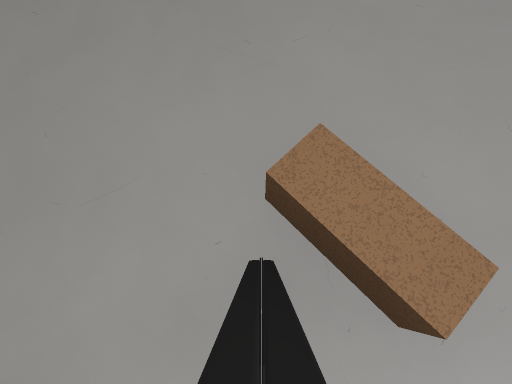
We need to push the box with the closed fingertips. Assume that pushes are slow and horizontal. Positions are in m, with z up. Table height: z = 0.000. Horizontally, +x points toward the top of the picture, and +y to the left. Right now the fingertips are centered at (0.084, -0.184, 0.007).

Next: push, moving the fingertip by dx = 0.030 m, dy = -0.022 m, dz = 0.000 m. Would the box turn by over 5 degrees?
Yes.

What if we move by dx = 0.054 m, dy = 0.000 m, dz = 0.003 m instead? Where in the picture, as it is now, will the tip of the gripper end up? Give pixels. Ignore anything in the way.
(260, 151)

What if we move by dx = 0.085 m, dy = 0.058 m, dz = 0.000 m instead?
(149, 101)

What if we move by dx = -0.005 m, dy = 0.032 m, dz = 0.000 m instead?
(184, 284)
